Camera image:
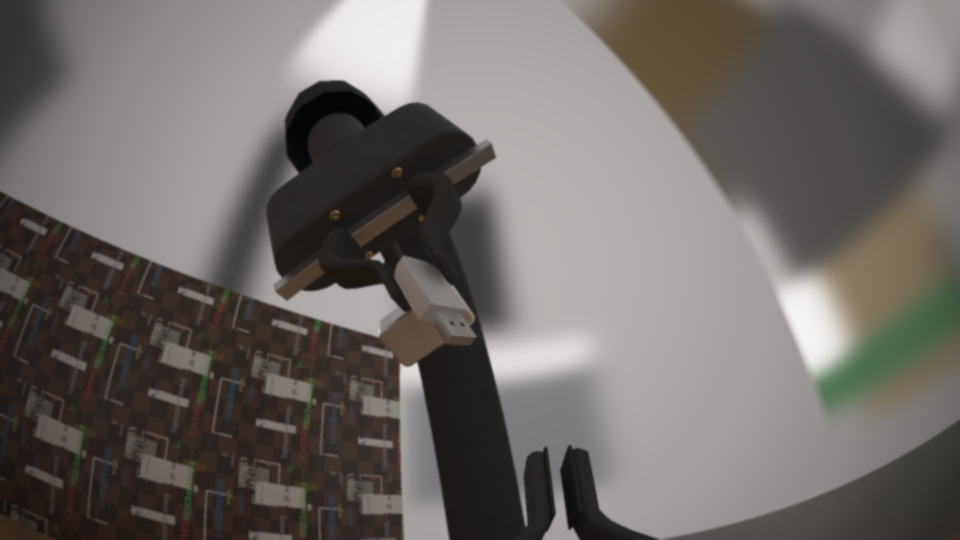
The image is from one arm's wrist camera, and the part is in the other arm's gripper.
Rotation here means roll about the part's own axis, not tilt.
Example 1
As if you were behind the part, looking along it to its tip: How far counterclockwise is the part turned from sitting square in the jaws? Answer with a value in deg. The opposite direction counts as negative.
-30.1
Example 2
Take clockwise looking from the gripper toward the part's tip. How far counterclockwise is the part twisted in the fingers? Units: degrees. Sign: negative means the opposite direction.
-30.1
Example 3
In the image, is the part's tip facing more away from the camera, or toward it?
Toward
